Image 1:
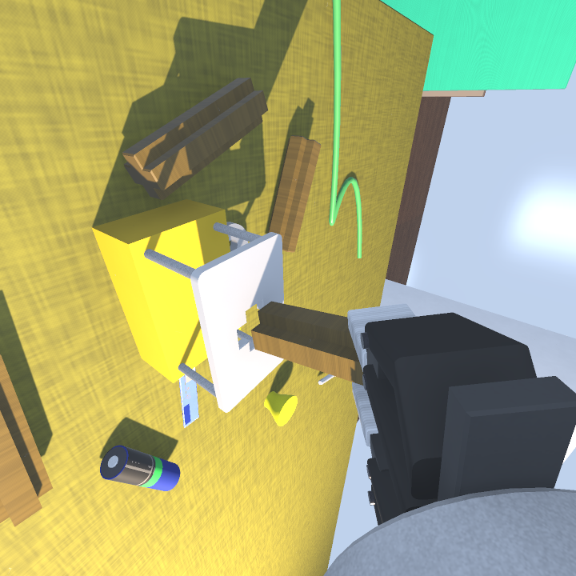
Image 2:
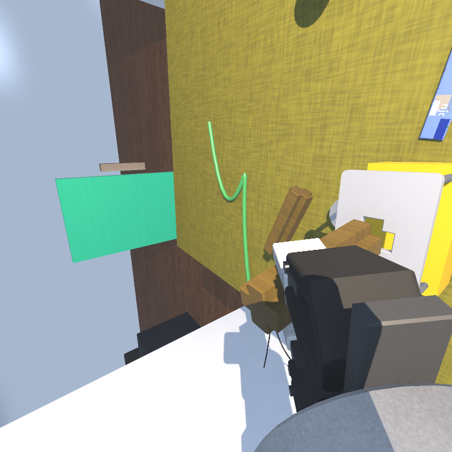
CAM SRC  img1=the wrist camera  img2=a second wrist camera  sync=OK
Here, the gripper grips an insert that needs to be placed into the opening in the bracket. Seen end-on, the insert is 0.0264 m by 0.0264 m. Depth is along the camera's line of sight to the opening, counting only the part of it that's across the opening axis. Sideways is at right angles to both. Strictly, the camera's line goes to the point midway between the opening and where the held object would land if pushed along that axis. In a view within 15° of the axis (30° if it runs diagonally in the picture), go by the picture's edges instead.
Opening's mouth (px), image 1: [256, 325]
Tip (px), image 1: [267, 326]
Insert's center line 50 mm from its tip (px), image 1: [352, 350]
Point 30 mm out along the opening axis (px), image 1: [300, 348]
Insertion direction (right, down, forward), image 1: [-0.79, -0.32, 0.52]
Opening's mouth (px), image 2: [369, 238]
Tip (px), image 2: [361, 238]
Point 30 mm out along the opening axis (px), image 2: [347, 248]
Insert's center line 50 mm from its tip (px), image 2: [313, 270]
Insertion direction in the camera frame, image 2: [0.79, -0.19, 0.58]
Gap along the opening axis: 5.4 mm
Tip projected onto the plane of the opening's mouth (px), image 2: [365, 237]
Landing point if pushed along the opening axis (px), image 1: [260, 323]

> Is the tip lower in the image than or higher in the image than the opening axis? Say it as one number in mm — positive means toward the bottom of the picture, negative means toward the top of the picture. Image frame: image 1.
-2.2

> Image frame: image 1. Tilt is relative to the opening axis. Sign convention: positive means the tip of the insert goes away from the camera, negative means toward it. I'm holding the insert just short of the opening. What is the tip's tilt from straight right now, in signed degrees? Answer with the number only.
5.7

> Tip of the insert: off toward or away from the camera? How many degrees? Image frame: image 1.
Away, 5.7°

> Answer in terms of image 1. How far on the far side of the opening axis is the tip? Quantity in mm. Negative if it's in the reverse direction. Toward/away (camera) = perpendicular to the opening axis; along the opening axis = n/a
1.9

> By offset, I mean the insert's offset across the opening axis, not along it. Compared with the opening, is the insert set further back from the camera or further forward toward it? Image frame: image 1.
Further back

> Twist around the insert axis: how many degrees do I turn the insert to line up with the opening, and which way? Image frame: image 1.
2.5°, counterclockwise

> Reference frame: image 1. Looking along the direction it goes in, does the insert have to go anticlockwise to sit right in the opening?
Yes

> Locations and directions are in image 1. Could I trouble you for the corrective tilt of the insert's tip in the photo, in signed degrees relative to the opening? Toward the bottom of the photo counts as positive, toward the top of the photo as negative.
-8.9°

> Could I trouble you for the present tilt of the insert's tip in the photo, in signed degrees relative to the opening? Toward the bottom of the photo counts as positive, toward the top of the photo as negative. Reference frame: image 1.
+8.9°
